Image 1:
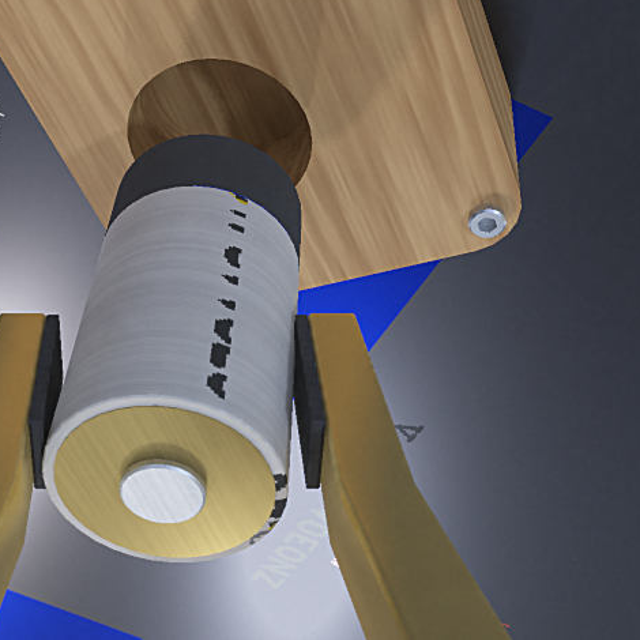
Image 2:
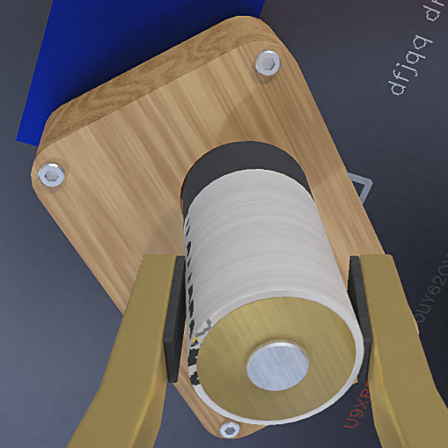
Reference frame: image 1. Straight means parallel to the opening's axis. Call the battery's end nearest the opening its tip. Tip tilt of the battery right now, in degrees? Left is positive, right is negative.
+2.5°
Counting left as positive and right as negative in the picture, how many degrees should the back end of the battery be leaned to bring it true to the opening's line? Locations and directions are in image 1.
2.5°
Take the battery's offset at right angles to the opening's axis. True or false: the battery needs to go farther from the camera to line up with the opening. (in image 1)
False
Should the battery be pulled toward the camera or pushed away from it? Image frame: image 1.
pulled
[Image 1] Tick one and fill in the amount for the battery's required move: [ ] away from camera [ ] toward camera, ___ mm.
Toward camera, 4.9 mm
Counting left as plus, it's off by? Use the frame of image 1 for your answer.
-1.0 mm
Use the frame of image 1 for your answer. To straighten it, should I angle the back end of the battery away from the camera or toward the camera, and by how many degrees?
Away from the camera, 3.9 degrees
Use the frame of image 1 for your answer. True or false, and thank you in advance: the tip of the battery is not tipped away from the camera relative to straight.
False
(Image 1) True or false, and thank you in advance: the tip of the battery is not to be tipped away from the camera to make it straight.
True
